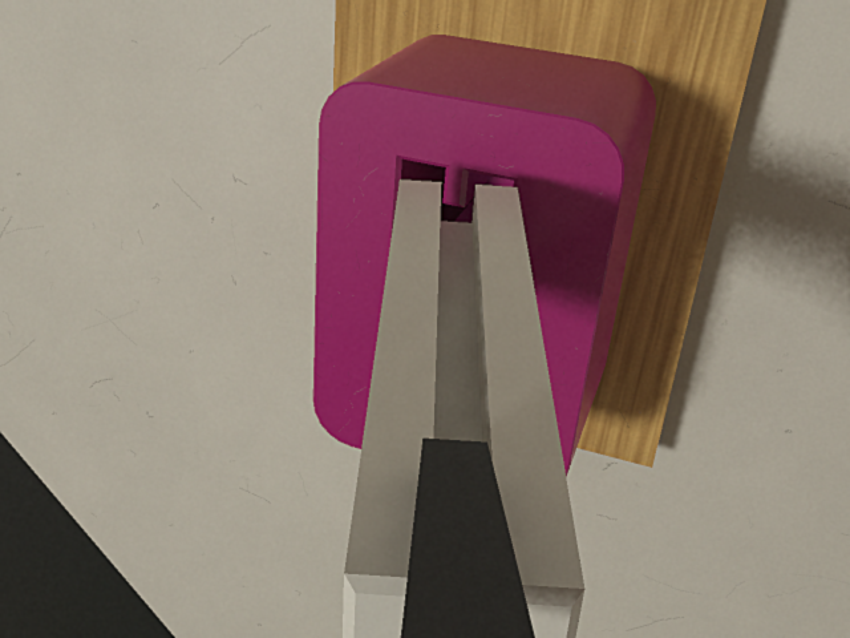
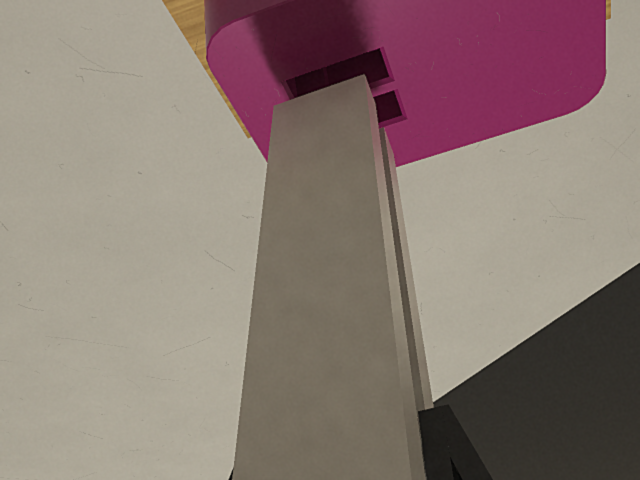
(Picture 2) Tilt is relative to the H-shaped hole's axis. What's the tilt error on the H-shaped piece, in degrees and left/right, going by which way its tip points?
3.8° right
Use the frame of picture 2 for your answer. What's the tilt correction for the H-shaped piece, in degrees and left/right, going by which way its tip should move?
3.8° left
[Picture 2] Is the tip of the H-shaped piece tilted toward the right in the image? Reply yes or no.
yes
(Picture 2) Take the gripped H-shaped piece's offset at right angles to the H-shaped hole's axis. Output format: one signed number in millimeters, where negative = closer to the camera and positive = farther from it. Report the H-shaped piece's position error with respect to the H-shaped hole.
-4
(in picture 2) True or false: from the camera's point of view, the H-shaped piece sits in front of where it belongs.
True
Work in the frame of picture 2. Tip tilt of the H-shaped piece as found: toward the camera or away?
As found, the tip is tilted 17.2° away from the camera.
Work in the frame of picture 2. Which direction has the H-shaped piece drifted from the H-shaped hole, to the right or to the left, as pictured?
It has drifted to the left.
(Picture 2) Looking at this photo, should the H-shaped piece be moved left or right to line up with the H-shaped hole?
It should be moved right.
